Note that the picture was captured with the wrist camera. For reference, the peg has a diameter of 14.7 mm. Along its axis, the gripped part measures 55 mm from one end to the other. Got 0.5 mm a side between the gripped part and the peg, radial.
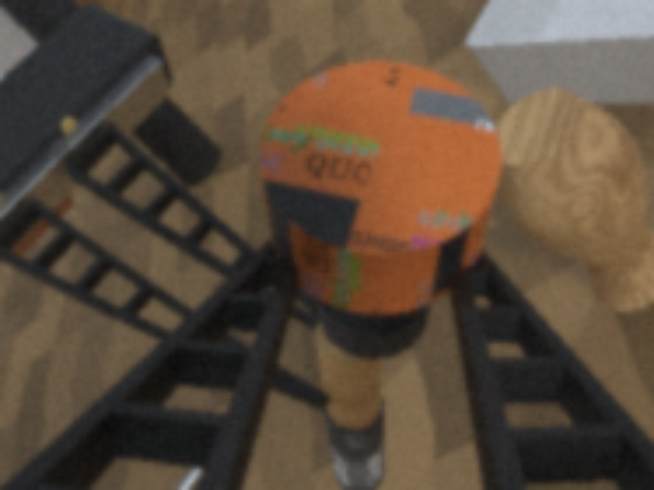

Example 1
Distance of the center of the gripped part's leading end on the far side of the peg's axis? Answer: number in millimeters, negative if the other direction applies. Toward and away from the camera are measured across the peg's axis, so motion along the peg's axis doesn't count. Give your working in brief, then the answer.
Leading end at (373, 309), peg at (348, 329)
Gap along the axis ≈ 10.4 mm
Pushed straight on, it lands at (373, 330)
Its miss has a component of 1.5 px to the near side
Scale that way ≈ 4.06 px/mm
Offset = 1.5 / 4.06 = 0.4 mm
Answer: -0.4
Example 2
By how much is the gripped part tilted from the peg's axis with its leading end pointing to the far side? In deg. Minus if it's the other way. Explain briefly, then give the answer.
If it were straight, the gripped part would be seen about 26° from end-on
It's seen about 26° from end-on
Its back end leans 26 - 26 = 0°
Answer: 0
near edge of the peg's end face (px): (349, 351)
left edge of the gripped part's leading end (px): (317, 311)
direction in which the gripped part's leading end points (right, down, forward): [-0.01, 0.71, 0.71]
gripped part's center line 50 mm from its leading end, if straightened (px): (371, 169)
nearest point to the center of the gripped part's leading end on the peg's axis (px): (346, 309)
